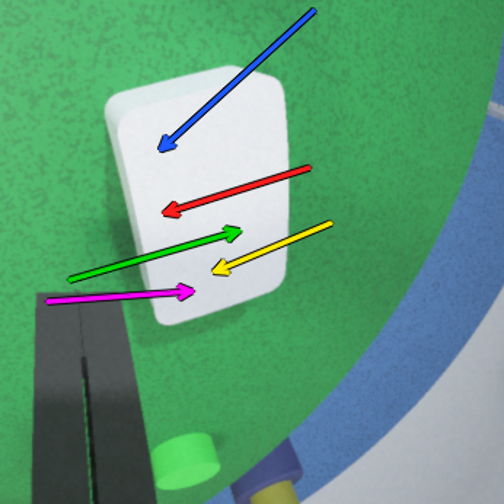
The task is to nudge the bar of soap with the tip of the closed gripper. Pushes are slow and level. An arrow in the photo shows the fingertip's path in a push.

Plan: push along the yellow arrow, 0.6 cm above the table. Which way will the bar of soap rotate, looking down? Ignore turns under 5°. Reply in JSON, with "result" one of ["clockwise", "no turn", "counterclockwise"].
{"result": "clockwise"}
